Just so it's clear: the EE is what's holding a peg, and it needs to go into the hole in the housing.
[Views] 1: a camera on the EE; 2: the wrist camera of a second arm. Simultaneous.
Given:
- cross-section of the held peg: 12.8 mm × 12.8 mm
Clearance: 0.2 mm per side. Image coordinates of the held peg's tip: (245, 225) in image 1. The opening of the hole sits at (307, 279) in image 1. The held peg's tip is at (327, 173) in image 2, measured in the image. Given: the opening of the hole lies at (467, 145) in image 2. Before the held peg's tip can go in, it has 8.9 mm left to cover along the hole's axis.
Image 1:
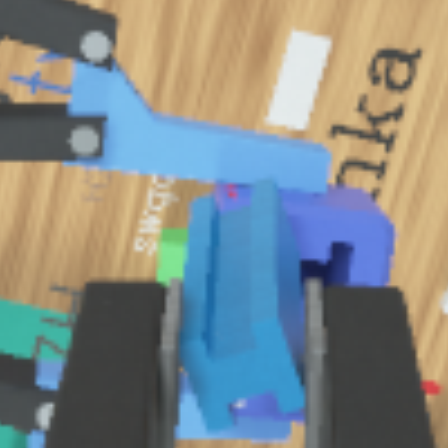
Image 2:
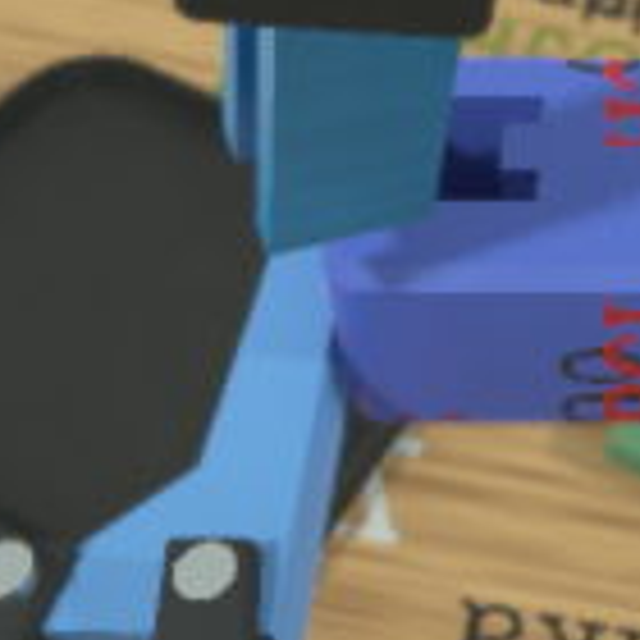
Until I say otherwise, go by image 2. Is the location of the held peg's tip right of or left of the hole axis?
left

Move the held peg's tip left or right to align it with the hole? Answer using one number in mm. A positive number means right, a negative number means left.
11.9

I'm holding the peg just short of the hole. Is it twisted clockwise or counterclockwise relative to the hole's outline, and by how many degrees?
Counterclockwise, 26 degrees.

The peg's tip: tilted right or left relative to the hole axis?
left

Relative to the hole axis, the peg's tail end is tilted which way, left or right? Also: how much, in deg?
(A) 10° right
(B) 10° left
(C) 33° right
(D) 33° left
A

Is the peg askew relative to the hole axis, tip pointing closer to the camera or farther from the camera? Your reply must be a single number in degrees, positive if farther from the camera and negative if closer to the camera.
6

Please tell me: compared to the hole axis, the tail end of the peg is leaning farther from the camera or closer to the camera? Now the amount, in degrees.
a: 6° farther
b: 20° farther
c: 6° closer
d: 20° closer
c

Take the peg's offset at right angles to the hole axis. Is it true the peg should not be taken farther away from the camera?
No

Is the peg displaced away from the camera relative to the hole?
No

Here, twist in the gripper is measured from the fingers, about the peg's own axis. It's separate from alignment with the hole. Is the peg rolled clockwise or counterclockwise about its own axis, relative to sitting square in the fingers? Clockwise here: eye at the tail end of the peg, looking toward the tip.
counterclockwise
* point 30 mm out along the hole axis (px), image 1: (332, 336)
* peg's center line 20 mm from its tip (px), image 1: (244, 285)
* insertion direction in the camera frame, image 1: [-0.09, -0.17, 0.98]
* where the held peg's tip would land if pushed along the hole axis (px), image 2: (343, 246)
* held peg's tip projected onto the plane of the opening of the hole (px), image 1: (241, 212)
